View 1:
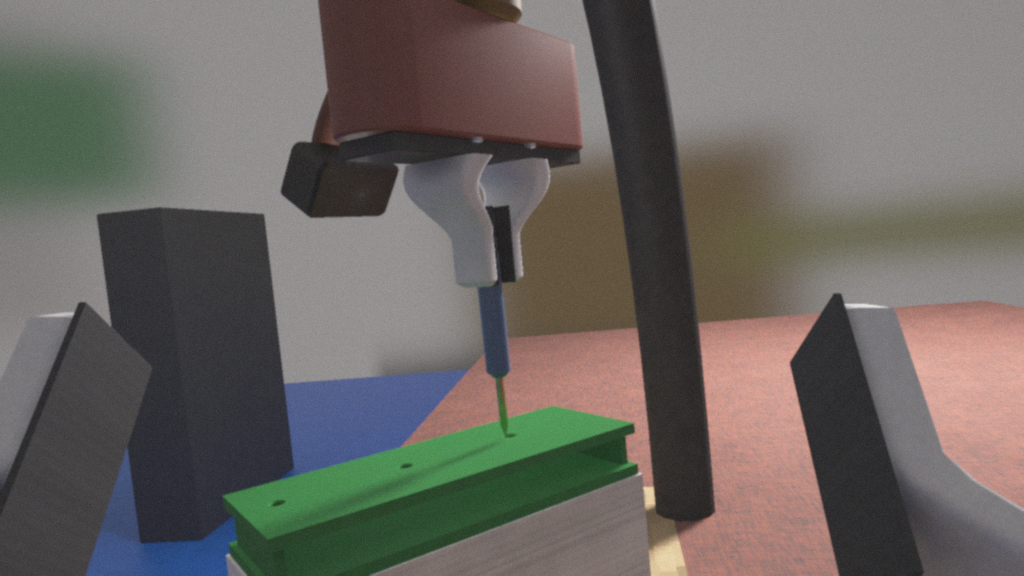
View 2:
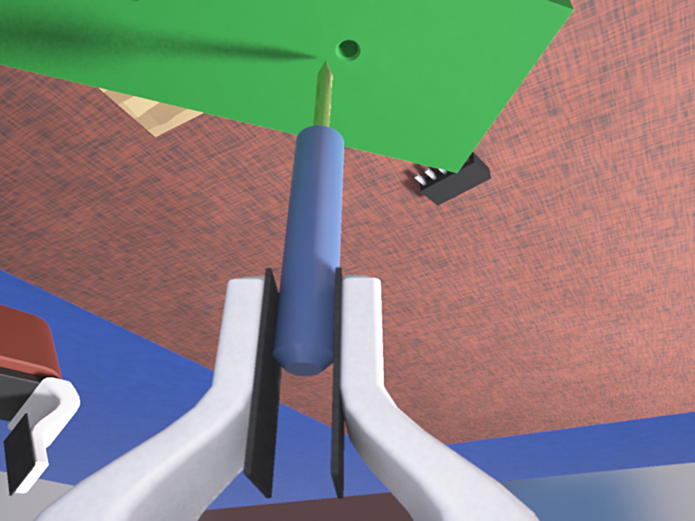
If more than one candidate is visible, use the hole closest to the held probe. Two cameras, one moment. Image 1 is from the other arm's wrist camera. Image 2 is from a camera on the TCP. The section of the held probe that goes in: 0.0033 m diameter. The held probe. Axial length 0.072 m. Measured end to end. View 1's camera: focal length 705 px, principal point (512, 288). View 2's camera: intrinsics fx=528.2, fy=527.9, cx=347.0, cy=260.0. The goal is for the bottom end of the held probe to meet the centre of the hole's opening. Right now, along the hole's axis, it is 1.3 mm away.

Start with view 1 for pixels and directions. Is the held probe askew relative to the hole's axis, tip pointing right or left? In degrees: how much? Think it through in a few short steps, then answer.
Tip at (505, 436)
50 mm back along its center line: (491, 308)
If it were straight, that would be at (493, 308)
The difference has a component of 1.2 px left
At about 2.62 px/mm, that's 1.2 / 2.62 = 0.5 mm
Its rear end leans asin(0.5 / 50) = 1° that way, so its tip points right
So: right, 1 degree

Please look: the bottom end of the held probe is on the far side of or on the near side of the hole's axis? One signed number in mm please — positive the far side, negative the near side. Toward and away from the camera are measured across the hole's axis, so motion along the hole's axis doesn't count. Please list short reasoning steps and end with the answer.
View 1: tip at (505, 436), hole at (509, 435)
View 2: tip at (325, 61), hole at (348, 50)
Let g be the gap along the axis, d the offset away from view 1's camera, and s the offset to the right in view 1
s ≈ -1.5 mm
In view 1 it looks -0.1 mm out along the axis: 0.96 g + 0.27 d = -0.1
In view 2 it looks -4.9 mm across the axis (right is positive): 0.78 d + 0.63 s = -4.9
Solving: g = 1.3 mm, d = -5.1 mm
So: -5.1

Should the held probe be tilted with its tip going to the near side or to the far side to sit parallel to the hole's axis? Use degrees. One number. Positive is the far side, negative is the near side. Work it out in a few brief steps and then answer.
If it were straight, the held probe would be seen about 75° from end-on
It's seen about 74° from end-on
Its rear end leans 75 - 74 = 1° to the near side, so its tip points to the far side
So: -1

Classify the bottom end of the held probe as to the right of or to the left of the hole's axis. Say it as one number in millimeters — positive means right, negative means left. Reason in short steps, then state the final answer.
Tip at (505, 436), hole at (509, 435)
Gap along the axis ≈ 1.3 mm
Pushed straight in, it lands at (505, 439)
Its miss has a component of 3.9 px left
Scale that way ≈ 2.56 px/mm
Offset = 3.9 / 2.56 = 1.5 mm
So: -1.5
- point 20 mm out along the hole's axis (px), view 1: (504, 385)
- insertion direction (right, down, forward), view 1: [0.09, 0.99, 0.06]
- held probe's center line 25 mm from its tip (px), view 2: (320, 141)
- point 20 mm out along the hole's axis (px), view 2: (347, 112)
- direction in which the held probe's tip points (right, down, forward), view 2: [0.02, -0.83, 0.55]
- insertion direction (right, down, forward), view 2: [0.01, -0.83, 0.55]
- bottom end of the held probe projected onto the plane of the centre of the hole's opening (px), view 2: (326, 58)
